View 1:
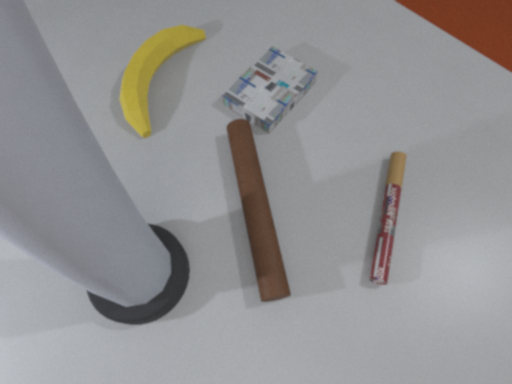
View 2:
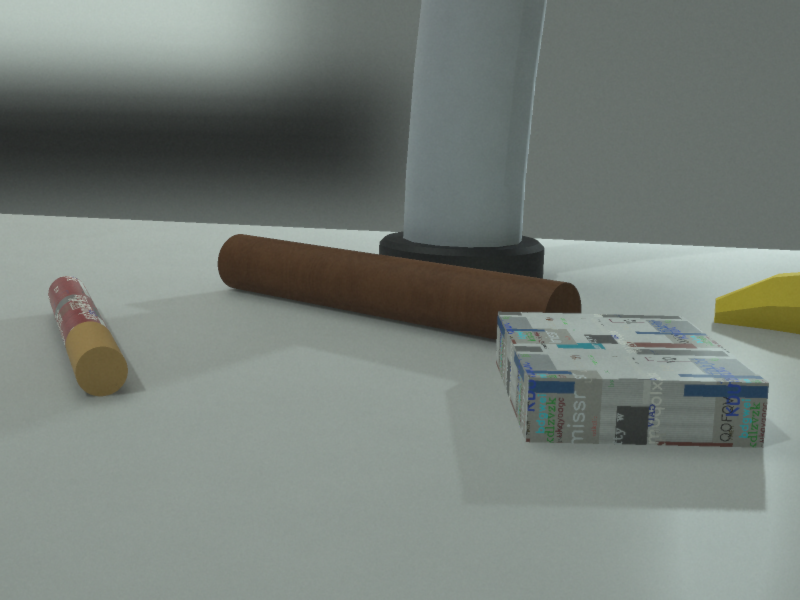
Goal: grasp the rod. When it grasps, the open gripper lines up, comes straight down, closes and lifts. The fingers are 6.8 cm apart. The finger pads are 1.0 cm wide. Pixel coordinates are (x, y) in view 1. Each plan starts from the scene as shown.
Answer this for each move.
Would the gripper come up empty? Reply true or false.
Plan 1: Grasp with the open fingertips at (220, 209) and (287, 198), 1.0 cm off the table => false
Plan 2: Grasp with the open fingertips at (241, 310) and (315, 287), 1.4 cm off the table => false
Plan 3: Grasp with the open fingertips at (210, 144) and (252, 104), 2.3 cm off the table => true
